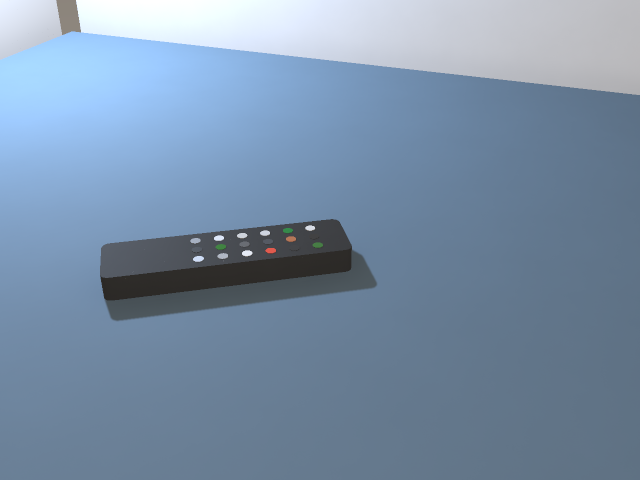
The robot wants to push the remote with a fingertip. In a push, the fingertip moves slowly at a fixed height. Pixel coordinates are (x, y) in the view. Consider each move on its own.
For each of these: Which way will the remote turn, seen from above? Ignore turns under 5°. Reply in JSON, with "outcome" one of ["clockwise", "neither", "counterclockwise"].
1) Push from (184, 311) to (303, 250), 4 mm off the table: {"outcome": "counterclockwise"}
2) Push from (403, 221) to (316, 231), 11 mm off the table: {"outcome": "neither"}
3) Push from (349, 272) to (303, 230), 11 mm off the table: {"outcome": "counterclockwise"}
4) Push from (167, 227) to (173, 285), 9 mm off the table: {"outcome": "counterclockwise"}
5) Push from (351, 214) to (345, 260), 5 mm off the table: {"outcome": "clockwise"}
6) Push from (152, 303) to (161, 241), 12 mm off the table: {"outcome": "clockwise"}
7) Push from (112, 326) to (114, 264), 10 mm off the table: {"outcome": "clockwise"}
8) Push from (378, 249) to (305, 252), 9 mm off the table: {"outcome": "neither"}
